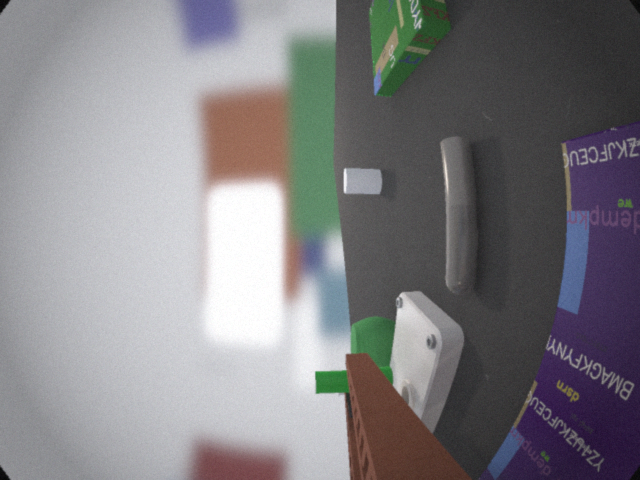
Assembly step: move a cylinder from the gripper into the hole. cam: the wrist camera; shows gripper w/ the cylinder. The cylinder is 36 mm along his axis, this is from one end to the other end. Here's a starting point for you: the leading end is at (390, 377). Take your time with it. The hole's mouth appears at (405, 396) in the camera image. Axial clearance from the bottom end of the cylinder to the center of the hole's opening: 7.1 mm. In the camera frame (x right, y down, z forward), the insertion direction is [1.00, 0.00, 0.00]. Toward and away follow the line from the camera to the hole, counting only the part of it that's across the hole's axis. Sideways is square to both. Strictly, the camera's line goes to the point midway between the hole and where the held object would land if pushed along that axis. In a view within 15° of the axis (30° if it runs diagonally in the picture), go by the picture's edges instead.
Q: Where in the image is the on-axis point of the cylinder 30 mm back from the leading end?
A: (327, 382)
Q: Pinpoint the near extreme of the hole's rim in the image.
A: (409, 396)
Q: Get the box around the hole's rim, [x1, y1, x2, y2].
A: [401, 385, 409, 407]
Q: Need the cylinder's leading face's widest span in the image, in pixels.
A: 22 px
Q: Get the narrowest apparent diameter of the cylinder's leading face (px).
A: 6 px
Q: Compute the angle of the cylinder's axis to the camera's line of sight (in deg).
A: 73.8°
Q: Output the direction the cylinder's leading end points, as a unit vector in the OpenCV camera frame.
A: [1.00, -0.01, 0.02]
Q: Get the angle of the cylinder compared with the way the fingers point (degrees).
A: 88.8°
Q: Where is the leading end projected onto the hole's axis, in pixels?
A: (391, 398)
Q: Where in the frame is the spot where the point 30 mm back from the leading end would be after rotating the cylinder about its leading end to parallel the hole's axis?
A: (327, 380)
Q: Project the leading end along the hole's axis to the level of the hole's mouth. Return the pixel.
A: (403, 375)
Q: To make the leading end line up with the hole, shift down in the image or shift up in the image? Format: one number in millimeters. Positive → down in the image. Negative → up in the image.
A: +11.0
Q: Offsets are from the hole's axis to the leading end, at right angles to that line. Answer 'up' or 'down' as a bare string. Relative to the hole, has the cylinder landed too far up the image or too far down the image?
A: up
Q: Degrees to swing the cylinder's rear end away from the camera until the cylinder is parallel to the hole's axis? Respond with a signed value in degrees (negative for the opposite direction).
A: +0.6
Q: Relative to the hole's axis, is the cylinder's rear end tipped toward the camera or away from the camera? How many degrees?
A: Toward, 0.6°
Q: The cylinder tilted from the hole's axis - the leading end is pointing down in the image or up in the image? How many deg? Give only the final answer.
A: Up, 1.2°
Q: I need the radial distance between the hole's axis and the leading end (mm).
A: 11.0 mm
